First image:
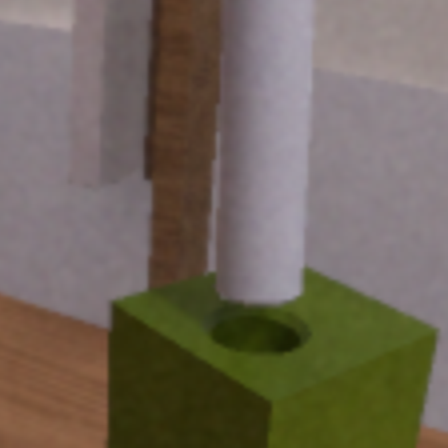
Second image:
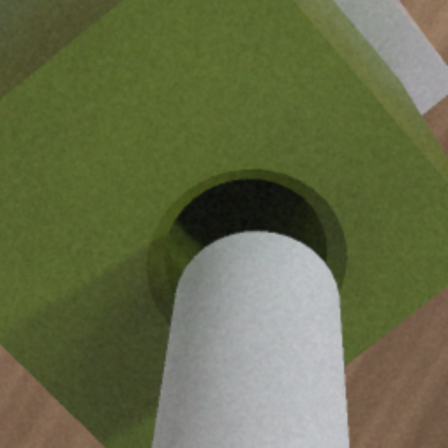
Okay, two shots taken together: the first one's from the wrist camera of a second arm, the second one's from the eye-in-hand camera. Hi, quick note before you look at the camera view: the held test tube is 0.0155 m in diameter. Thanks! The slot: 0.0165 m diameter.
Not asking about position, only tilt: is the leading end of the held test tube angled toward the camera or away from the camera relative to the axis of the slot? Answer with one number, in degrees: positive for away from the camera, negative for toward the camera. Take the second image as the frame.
-1

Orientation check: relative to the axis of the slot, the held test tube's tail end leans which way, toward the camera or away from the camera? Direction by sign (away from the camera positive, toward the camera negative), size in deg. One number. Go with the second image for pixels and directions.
1

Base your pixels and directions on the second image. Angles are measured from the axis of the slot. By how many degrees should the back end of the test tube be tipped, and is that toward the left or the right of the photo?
7°, toward the right.

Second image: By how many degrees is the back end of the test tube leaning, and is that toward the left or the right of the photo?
7°, toward the left.

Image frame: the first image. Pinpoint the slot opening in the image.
[256, 328]

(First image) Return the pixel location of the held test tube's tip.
[258, 294]

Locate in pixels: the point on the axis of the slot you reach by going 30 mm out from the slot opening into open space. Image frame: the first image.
[271, 170]

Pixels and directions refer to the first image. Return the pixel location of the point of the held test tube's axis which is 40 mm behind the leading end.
[266, 68]

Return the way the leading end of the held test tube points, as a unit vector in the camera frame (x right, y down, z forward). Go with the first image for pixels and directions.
[-0.02, 0.97, 0.24]

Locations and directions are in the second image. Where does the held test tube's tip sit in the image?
[257, 300]

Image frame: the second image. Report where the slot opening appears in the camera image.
[247, 263]

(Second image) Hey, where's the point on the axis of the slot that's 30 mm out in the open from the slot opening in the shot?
[283, 442]

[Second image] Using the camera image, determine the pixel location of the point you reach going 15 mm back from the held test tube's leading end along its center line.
[253, 395]

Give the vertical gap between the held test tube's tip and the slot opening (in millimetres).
7 mm

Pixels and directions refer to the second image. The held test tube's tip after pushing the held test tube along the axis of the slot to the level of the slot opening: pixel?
[250, 265]

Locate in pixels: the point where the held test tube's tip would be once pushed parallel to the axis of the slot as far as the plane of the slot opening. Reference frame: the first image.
[254, 328]
